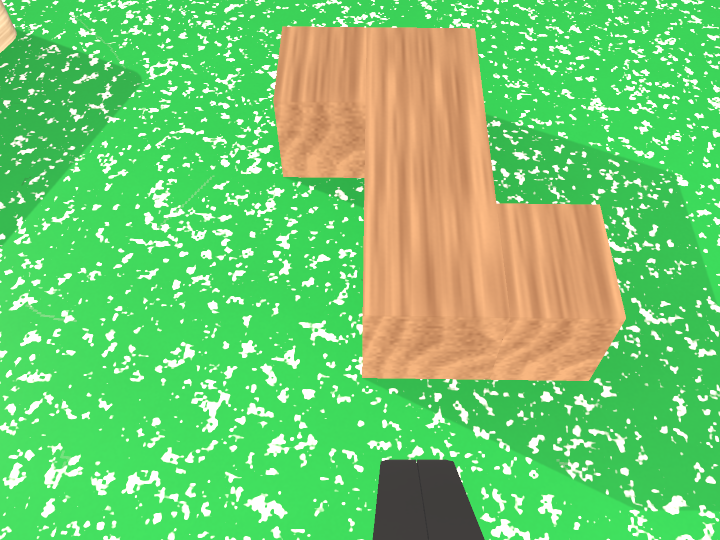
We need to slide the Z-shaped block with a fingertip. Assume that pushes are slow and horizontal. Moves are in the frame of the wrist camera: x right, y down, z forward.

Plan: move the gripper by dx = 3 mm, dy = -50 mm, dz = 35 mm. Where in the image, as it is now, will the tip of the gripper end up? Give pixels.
(415, 202)

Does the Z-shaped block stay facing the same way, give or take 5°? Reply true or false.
true

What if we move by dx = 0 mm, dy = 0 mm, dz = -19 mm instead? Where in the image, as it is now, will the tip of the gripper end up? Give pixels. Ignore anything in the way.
(426, 504)

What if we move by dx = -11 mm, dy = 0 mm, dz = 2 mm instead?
(351, 465)

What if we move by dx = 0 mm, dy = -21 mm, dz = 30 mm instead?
(405, 335)
